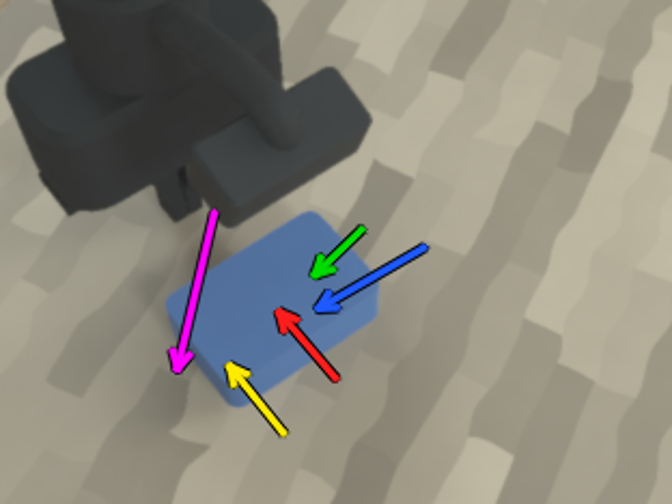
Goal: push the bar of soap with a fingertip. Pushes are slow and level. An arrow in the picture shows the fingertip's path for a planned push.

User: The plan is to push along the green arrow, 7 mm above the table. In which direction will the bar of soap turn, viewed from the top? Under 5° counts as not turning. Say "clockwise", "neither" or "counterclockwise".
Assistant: neither
